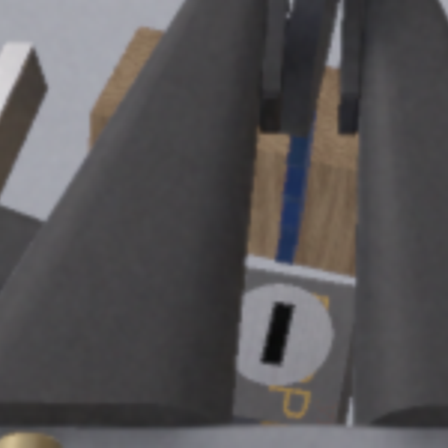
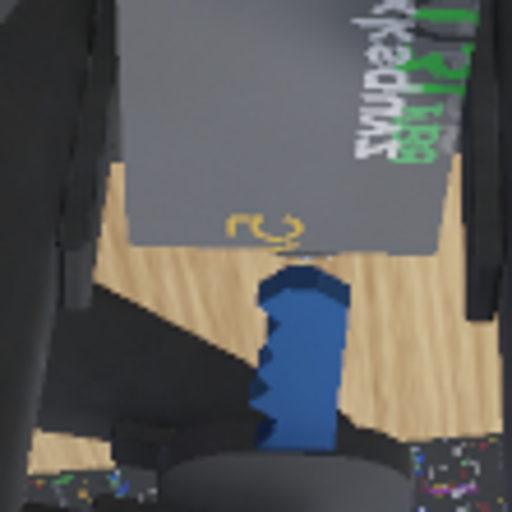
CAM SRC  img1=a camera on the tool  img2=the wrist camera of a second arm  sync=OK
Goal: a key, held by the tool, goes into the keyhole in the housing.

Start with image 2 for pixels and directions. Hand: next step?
It's lined up and straight, so guide it straight in.

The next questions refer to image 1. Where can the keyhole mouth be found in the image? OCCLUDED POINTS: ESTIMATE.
[277, 333]

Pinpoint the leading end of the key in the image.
[287, 253]

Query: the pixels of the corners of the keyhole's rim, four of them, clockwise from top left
[274, 301], [295, 304], [281, 367], [259, 363]

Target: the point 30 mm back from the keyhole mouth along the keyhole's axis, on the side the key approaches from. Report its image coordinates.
[296, 184]

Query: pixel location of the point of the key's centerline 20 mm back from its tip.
[300, 146]

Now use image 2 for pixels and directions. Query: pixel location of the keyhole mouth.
[308, 173]

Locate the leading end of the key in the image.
[302, 278]

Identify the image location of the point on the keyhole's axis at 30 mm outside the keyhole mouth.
[294, 350]

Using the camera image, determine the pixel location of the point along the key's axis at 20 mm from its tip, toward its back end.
[293, 385]

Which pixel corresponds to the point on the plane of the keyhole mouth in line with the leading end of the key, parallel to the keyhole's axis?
[310, 174]

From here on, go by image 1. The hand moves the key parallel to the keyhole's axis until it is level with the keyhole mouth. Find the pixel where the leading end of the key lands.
[277, 331]
